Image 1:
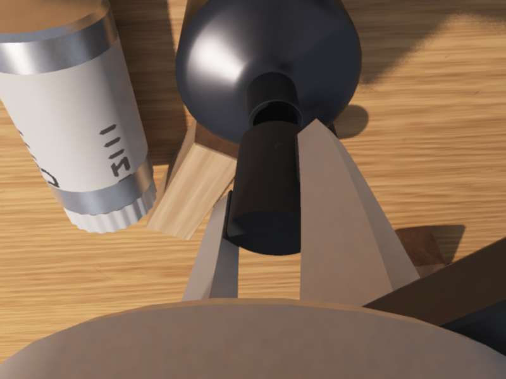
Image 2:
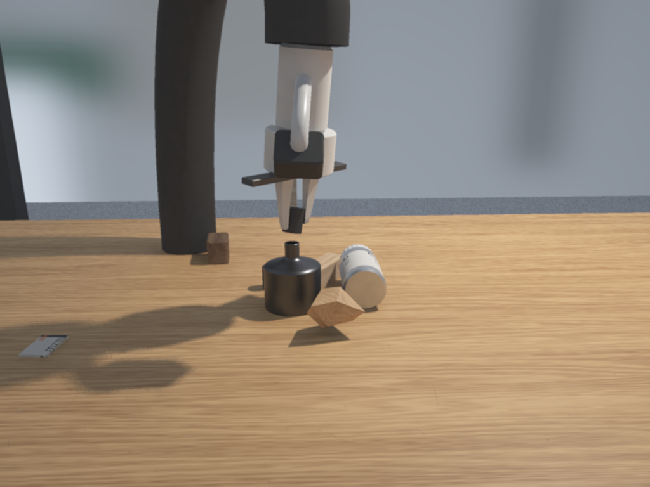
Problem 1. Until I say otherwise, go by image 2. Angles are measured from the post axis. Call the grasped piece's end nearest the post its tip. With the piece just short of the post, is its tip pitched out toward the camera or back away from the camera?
Out toward the camera
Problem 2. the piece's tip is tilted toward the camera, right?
yes
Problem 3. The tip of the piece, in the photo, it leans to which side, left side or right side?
left
